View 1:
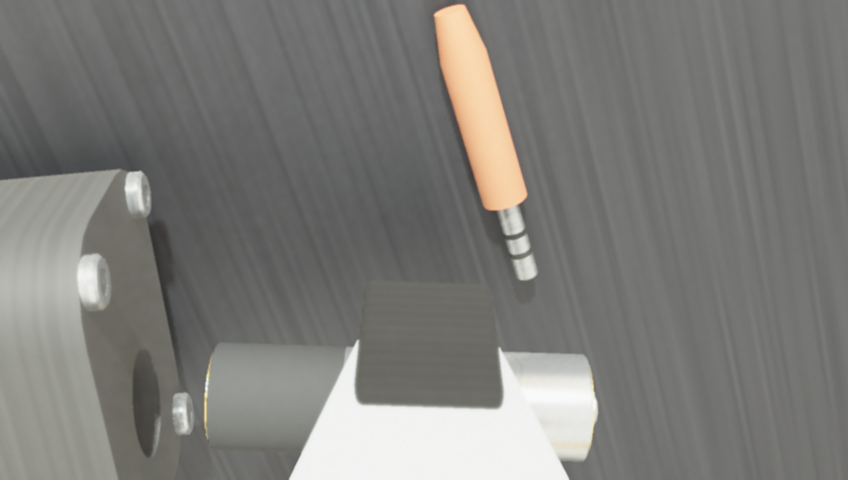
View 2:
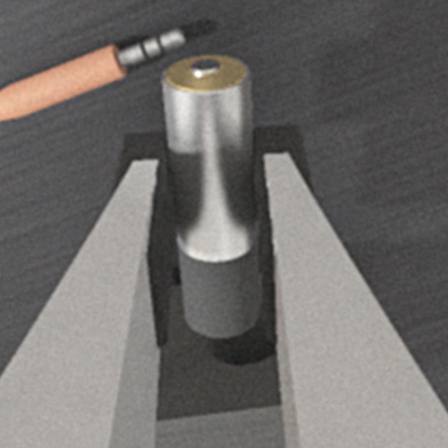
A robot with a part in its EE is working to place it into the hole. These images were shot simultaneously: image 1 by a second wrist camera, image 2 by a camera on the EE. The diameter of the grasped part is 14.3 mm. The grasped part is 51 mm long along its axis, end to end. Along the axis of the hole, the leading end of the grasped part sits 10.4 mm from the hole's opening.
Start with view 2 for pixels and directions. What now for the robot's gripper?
Swing the part's back end 5.9° left and 4.6° to the far side, pivoting on its tip. Shift the part 3.4 mm right and 4.3 mm to the far side. Then push it straight in.
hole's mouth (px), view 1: [147, 402]
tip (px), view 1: [214, 395]
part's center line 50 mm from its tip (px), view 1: [584, 407]
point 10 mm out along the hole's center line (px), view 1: [218, 395]
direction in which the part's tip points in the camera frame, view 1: [-1.00, -0.03, -0.02]
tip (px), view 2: [222, 311]
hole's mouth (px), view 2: [245, 337]
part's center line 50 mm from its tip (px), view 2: [205, 71]
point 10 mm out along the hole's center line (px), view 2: [237, 295]
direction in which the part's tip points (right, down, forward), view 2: [0.06, 0.91, 0.41]
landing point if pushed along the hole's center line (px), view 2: [231, 355]
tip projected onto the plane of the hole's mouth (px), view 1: [136, 403]
